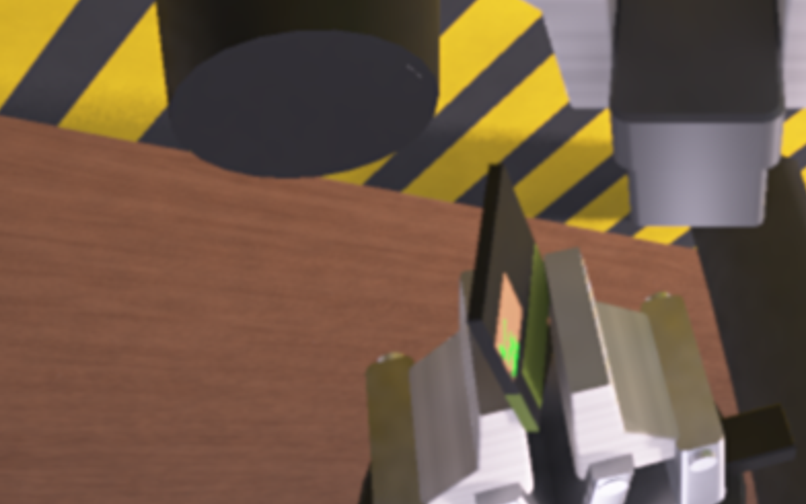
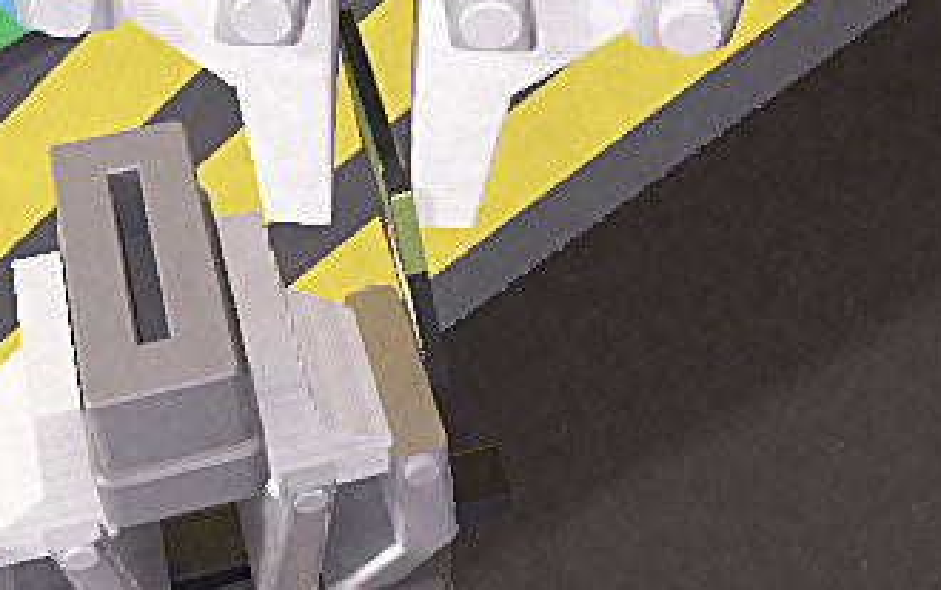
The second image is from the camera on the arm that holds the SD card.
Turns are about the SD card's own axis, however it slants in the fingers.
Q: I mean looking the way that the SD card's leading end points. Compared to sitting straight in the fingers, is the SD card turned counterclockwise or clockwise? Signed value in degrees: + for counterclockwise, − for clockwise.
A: 15

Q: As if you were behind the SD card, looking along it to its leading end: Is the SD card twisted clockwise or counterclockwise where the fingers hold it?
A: counterclockwise

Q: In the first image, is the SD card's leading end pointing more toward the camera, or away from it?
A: toward

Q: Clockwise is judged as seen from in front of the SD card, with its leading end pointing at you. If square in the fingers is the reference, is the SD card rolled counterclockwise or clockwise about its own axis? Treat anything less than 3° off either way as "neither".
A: clockwise

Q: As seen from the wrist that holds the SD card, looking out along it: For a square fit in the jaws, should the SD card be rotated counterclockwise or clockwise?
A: clockwise
